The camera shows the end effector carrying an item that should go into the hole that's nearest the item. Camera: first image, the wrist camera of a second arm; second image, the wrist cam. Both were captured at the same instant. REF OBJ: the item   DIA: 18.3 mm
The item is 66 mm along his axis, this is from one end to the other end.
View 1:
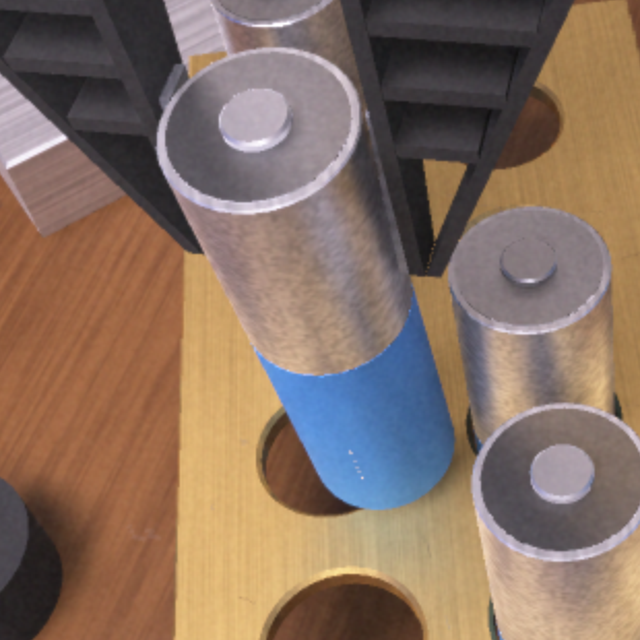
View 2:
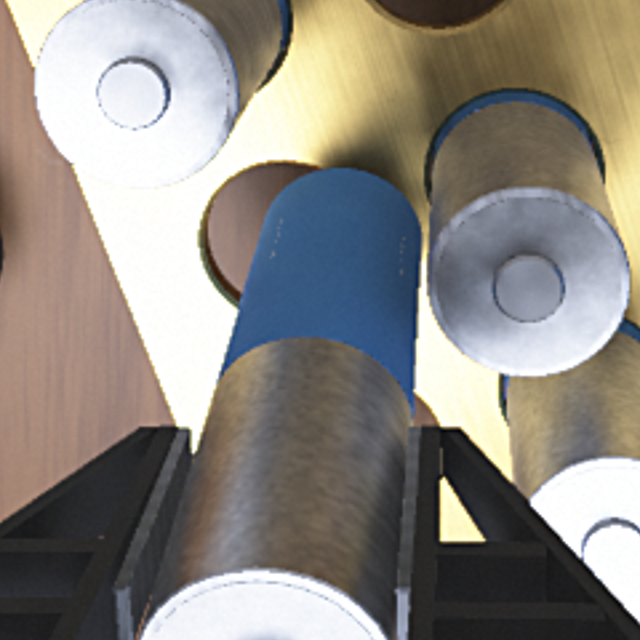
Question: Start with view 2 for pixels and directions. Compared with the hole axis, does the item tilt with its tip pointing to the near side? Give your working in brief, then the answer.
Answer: If it were straight, the item would be seen about 21° from end-on
It's seen about 28° from end-on
Its back end leans 28 - 21 = 7° to the far side, so its tip points to the near side
So: Yes
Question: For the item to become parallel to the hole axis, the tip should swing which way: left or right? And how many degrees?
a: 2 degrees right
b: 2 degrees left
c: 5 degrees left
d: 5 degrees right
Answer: a
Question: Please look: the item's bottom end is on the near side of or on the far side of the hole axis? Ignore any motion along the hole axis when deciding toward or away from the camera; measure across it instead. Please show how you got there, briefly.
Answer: View 2: tip at [342, 240], hole at [284, 243]
View 1: tip at [384, 444], hole at [333, 448]
Let g be the gap along the axis, d the offset away from view 2's camera, and s the offset to the right in view 2
s ≈ 6.2 mm
In view 2 it looks -2.5 mm out along the axis: 0.38 g + 0.92 d - 0.05 s = -2.5
In view 1 it looks -1.6 mm out along the axis: 0.55 g - 0.56 d - 0.62 s = -1.6
Solving: g = 1.2 mm, d = -2.9 mm
So: Near side
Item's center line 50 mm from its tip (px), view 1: [296, 222]
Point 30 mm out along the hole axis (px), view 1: [286, 307]
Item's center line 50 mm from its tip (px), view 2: [291, 533]
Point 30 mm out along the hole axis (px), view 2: [244, 359]
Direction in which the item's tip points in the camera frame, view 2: [0.06, -0.35, 0.94]
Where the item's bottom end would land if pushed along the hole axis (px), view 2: [343, 236]
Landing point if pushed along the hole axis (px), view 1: [385, 449]
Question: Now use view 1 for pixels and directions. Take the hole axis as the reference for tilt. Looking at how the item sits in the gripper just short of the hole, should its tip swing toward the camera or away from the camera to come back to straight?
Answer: Its tip should swing 6° toward the camera.
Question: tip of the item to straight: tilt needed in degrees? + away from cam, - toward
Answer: -6°
